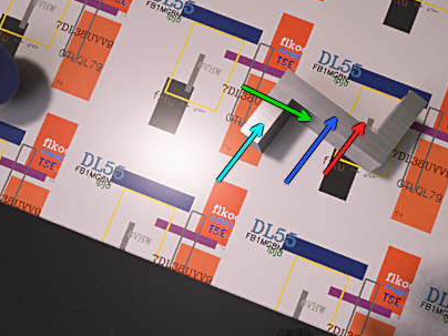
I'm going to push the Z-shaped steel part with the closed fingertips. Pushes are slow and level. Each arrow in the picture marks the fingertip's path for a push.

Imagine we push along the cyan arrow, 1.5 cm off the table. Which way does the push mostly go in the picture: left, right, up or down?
up

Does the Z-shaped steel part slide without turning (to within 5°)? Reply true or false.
false
